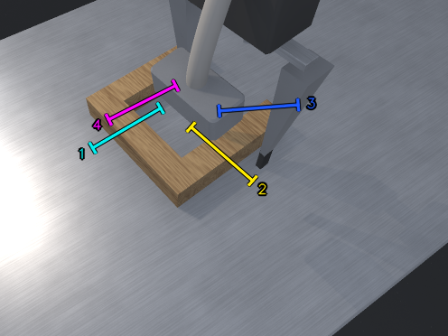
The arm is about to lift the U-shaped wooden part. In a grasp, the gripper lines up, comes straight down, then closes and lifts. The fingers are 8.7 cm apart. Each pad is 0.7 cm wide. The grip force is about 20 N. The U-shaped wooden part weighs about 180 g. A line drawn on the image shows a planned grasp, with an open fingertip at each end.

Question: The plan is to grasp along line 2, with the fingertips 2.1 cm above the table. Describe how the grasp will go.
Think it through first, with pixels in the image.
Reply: Open fingertips: [191, 127] and [252, 180]
Way in: clear.
The fingers overlap it by 0.5 cm from their tips.
Width at the pads: 2.9 cm
Once gripped, the pads press on it head-on.
Weight: about 180 g
Center of mass: [174, 121], 6.4 cm horizontally from the middle of where it's gripped
The pads can hold that.
Answer: It's held firmly, and lifts cleanly.
